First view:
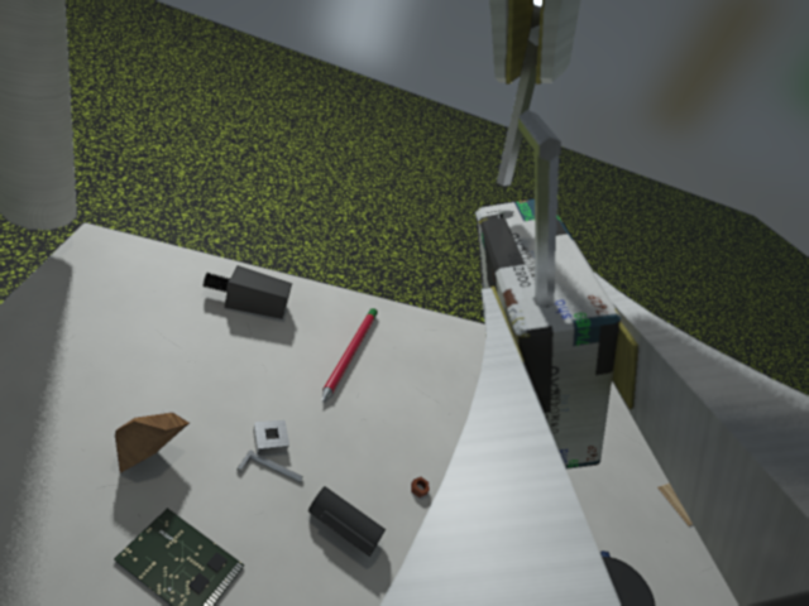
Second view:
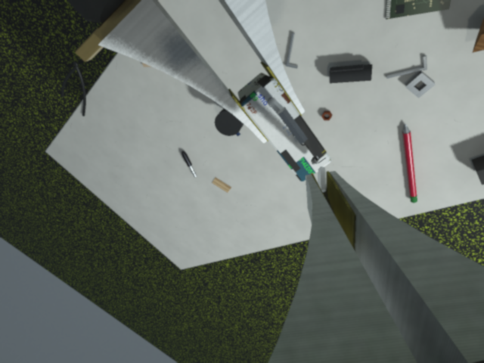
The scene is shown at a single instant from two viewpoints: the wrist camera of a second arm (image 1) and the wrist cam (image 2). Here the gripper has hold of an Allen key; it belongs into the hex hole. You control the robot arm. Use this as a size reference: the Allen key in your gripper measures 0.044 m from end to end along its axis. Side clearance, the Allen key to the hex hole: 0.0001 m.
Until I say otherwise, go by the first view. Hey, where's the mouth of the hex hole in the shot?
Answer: (506, 214)

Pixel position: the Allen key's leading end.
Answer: (503, 181)

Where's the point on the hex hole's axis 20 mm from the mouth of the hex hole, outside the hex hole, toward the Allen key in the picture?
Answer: (503, 149)

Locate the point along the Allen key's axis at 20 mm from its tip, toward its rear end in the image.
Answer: (518, 119)

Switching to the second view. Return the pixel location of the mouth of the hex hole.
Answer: (314, 160)

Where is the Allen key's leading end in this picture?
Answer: (321, 169)

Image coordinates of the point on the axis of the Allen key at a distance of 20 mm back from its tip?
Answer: (322, 180)

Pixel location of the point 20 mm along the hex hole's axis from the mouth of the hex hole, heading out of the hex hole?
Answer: (325, 173)

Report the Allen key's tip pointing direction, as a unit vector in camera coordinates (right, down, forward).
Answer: [0.25, -0.31, 0.92]

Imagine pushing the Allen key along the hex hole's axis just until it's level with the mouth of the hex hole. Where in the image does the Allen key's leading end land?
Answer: (317, 164)

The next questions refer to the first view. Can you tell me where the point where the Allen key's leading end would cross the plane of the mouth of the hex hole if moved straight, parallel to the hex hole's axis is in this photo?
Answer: (504, 209)

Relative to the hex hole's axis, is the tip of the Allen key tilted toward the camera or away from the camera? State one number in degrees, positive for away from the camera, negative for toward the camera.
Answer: 13

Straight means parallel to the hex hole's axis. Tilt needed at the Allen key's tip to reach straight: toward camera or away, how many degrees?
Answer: Toward, 13°

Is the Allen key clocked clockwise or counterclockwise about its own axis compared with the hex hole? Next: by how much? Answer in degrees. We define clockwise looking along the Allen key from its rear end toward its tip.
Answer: Unclear from this view: somewhere between 45° clockwise and 11° clockwise. I'd look again from closer, or from another side.

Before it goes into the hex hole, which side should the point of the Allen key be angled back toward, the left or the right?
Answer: It should be angled back toward the right.

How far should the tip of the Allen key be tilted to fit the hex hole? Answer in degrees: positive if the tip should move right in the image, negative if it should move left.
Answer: +13°

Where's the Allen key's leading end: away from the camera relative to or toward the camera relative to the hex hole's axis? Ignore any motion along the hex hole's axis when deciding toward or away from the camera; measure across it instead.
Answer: Away

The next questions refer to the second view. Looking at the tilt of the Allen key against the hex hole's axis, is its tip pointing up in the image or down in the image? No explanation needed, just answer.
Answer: Down

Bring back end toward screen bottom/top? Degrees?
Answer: Toward screen bottom, 5°
